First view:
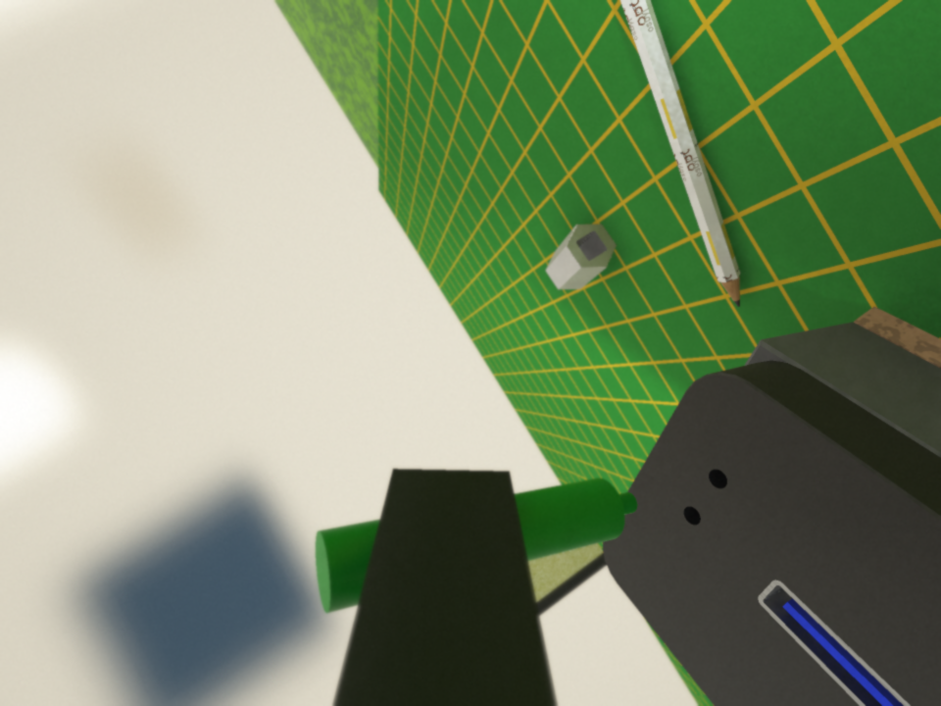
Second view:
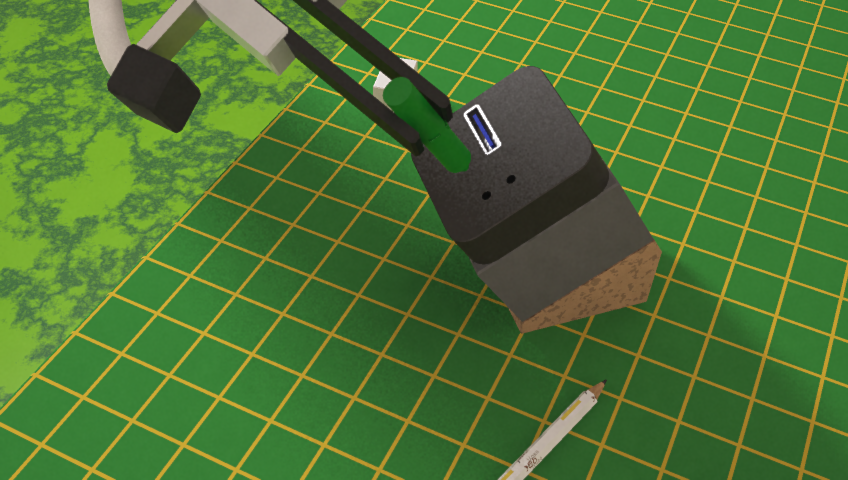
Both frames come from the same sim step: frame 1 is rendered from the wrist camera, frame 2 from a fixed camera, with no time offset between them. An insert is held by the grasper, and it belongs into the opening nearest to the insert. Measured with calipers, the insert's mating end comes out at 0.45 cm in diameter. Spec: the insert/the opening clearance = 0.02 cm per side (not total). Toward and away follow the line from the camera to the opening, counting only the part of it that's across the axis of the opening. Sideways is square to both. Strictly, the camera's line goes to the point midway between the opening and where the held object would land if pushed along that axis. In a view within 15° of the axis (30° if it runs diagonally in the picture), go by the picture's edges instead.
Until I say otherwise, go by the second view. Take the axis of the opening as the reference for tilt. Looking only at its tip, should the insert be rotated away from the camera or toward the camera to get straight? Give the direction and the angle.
Toward the camera, 7°
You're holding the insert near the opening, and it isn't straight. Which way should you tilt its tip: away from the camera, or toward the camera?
toward
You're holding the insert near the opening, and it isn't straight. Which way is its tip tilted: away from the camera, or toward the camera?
away
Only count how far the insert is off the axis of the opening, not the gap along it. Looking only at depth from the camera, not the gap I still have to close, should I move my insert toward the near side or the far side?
Toward the far side.
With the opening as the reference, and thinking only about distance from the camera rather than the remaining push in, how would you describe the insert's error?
Closer to the camera than the target
